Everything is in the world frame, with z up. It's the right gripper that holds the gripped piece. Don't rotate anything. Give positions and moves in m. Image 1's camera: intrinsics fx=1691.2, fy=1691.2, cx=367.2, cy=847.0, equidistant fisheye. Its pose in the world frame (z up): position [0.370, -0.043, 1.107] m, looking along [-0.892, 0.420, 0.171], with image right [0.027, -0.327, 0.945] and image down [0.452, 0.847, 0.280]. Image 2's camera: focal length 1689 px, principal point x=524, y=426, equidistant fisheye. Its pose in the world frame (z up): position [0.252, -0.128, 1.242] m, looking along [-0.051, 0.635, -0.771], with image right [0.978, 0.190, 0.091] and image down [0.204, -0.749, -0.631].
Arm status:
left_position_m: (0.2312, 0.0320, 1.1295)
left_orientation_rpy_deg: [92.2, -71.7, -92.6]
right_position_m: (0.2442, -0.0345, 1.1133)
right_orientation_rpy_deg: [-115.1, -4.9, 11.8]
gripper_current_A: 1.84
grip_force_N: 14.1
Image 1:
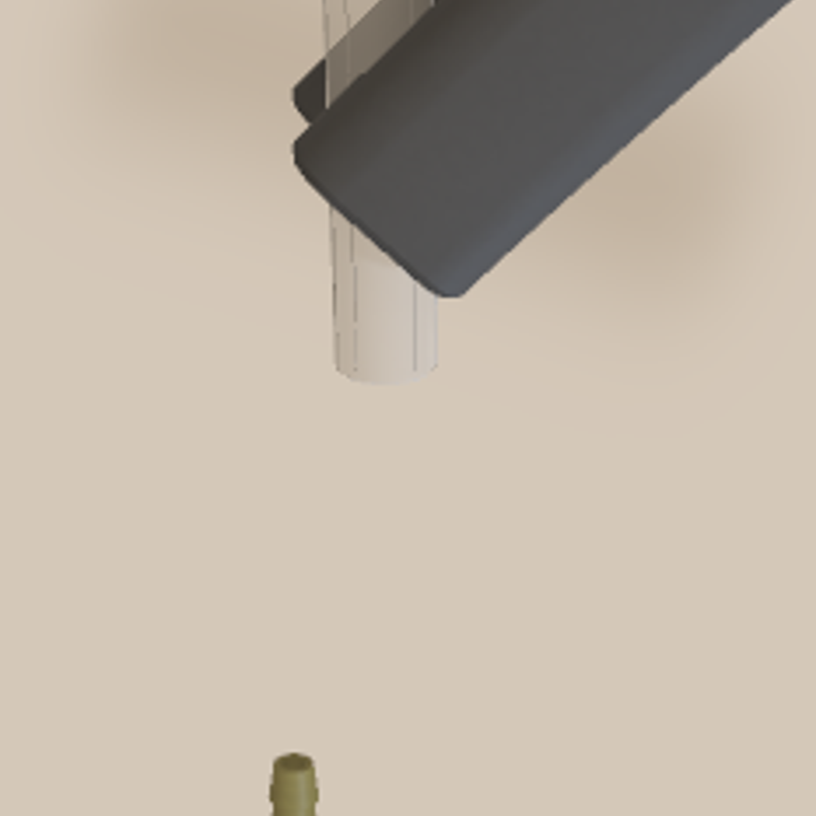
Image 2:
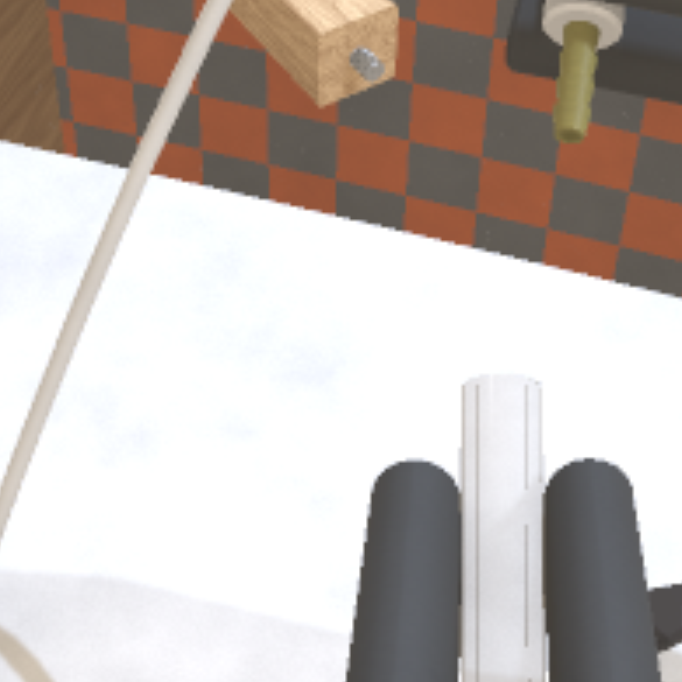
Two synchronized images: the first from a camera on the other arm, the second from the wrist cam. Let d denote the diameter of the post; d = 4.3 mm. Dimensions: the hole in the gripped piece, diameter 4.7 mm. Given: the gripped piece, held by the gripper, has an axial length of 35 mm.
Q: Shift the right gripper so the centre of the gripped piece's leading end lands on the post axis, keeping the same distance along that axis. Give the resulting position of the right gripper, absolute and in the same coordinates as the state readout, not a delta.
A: (0.2477, -0.0320, 1.1067)

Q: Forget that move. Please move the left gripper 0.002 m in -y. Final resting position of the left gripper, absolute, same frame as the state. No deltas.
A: (0.2312, 0.0300, 1.1295)

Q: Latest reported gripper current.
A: 1.84 A
